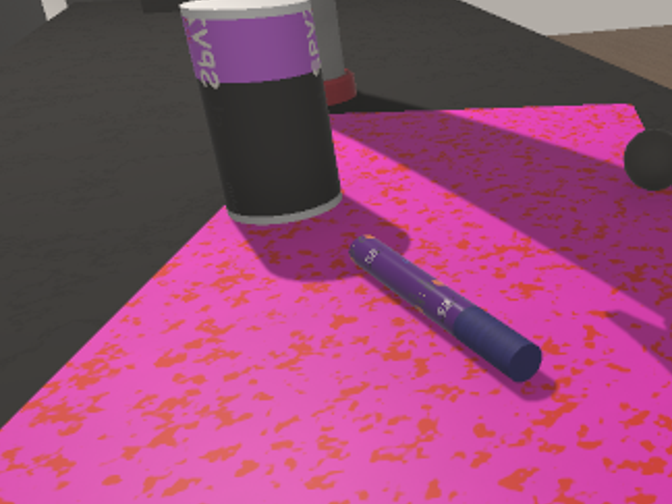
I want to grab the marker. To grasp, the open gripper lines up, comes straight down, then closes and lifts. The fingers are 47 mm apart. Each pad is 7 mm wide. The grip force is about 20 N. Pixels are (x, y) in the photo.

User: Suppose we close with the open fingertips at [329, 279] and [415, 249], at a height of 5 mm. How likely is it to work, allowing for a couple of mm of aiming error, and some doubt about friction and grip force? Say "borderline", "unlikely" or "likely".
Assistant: likely
